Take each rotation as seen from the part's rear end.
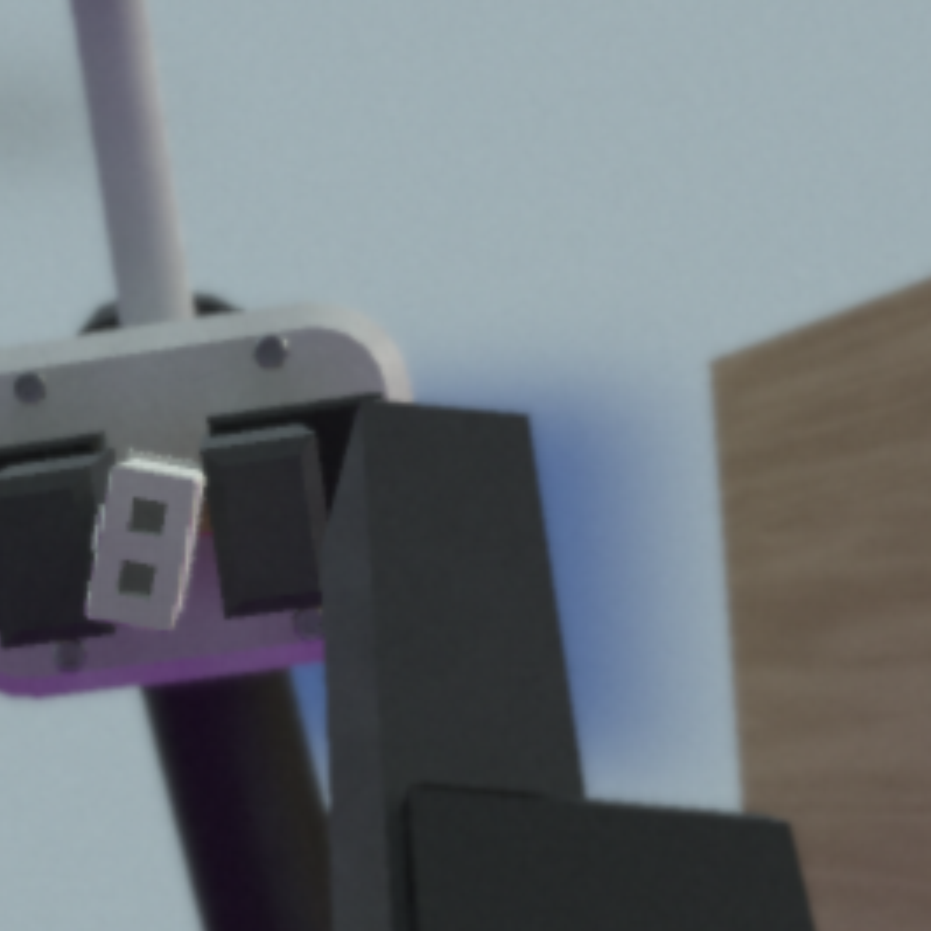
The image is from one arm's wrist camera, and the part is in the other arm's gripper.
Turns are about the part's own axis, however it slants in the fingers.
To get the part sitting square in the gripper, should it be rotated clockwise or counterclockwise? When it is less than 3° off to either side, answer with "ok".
clockwise

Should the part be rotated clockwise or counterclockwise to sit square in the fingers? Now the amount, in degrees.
clockwise, 18°
